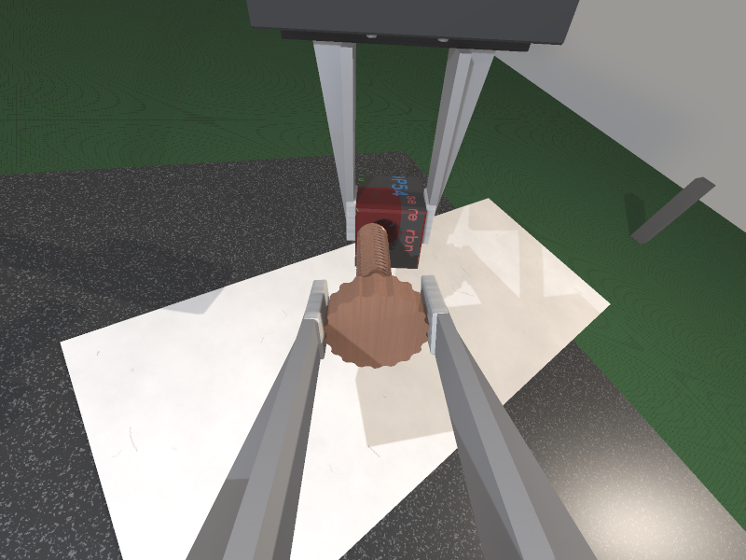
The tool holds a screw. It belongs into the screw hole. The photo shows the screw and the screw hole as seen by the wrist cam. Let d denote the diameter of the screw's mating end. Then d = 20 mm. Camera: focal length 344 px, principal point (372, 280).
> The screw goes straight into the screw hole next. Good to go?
No. Swing the screw's rear end 2 degrees left and 3 degrees farther from the camera, pivoting on its leading end. Shift the screw 8 mm right and 8 mm farther from the camera. Then slide it straight in.

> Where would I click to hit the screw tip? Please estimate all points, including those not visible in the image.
(372, 235)

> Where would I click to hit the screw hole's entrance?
(384, 233)

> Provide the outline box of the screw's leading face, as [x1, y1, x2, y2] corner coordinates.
[358, 223, 386, 247]

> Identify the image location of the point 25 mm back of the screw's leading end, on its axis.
(373, 257)

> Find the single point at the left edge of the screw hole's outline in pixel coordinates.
(369, 233)

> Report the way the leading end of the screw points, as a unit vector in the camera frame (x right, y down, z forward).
[-0.02, -0.61, 0.79]

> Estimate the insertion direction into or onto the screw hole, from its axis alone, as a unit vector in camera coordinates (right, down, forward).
[0.01, -0.64, 0.77]

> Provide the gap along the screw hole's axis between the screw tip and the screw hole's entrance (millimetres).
16

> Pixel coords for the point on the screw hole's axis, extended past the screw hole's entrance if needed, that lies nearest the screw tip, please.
(384, 246)

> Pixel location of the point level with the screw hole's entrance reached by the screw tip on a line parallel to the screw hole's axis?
(372, 223)
